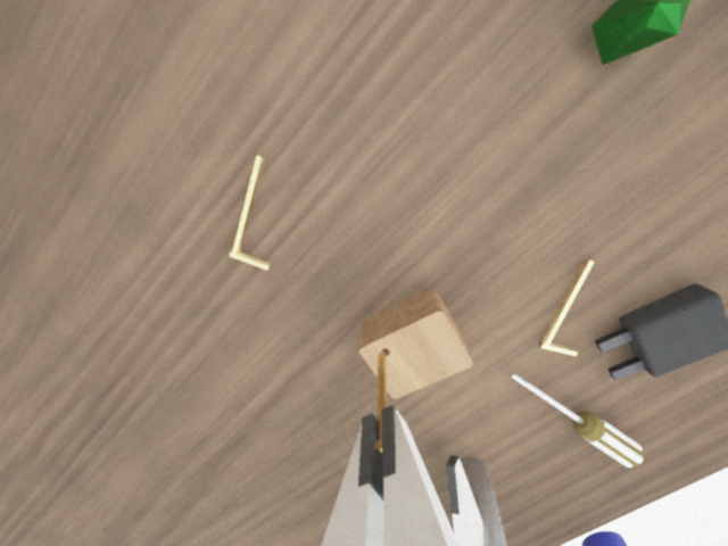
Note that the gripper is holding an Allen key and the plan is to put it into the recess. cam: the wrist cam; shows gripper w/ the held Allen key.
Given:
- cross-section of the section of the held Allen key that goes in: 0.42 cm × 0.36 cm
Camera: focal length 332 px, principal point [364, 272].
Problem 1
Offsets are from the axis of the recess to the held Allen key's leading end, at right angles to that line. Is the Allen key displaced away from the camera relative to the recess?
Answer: No
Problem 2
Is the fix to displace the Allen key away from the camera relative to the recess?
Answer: Yes
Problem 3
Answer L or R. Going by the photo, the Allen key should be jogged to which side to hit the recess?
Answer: R
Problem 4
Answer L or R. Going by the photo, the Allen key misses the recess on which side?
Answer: L
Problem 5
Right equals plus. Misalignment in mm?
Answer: -1.9 mm
